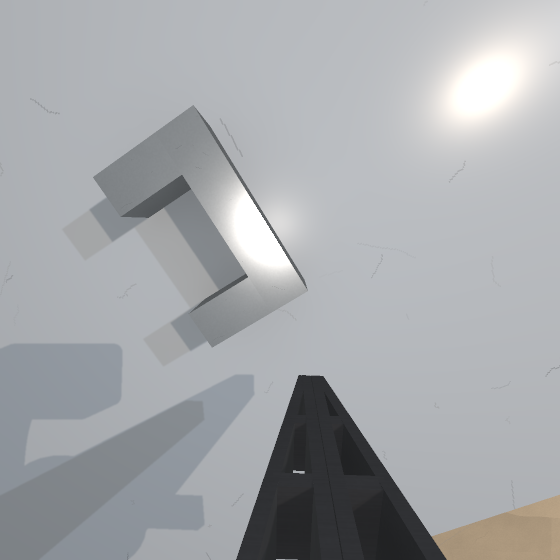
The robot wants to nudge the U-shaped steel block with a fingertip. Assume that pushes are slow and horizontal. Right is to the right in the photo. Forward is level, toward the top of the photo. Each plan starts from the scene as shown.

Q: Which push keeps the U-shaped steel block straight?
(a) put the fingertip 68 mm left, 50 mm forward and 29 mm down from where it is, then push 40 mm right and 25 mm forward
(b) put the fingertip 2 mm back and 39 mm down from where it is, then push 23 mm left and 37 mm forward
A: (b)
